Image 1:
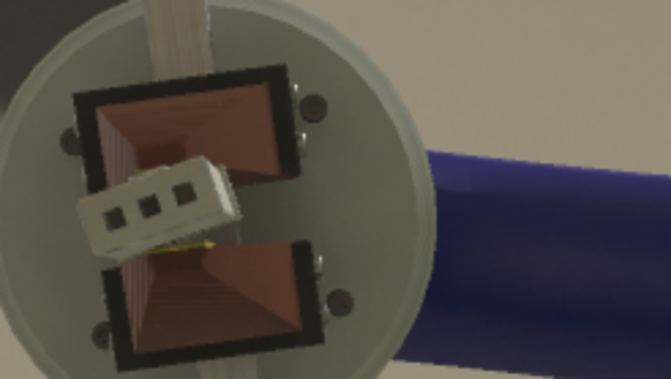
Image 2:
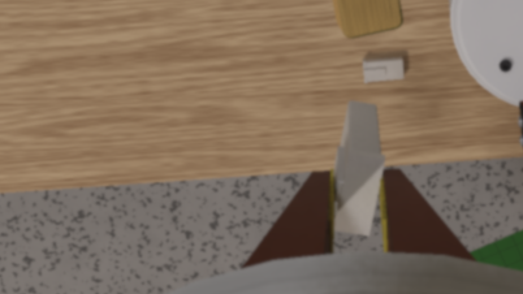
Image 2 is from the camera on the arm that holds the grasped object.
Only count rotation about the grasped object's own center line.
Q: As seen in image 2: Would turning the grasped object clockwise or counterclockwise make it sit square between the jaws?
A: Counterclockwise
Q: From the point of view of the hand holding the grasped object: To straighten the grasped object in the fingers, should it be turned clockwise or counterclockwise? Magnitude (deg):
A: Counterclockwise, 11.8°
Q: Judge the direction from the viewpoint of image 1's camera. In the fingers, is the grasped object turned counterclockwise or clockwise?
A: Counterclockwise
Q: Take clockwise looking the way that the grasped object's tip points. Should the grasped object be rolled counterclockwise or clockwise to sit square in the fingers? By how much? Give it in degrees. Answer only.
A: Counterclockwise, 11.8°
